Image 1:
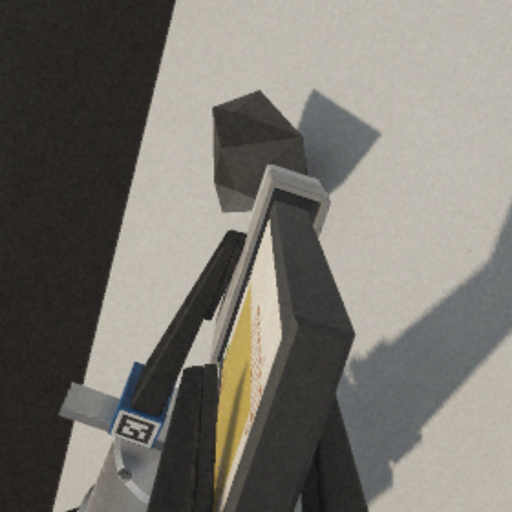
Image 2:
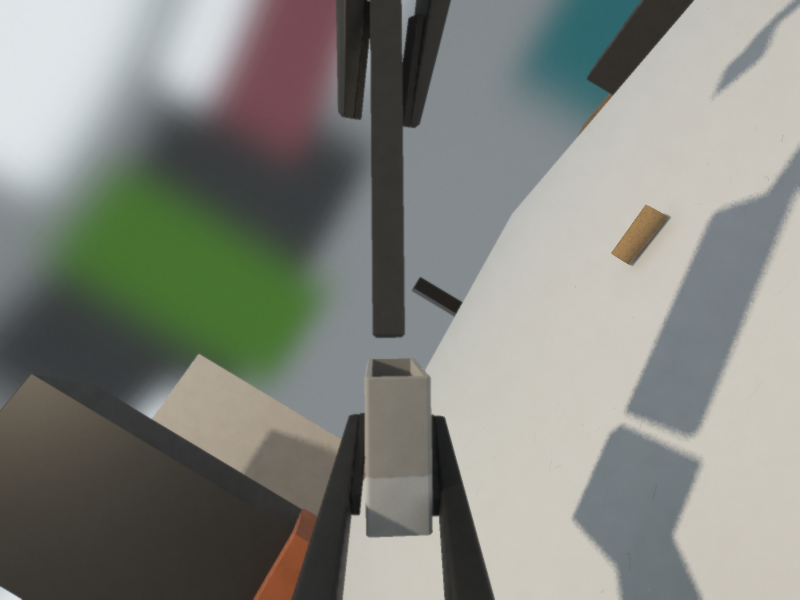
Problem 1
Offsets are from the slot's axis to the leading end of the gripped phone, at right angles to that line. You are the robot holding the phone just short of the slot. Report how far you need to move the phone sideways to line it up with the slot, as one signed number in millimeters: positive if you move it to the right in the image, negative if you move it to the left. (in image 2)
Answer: +2 mm
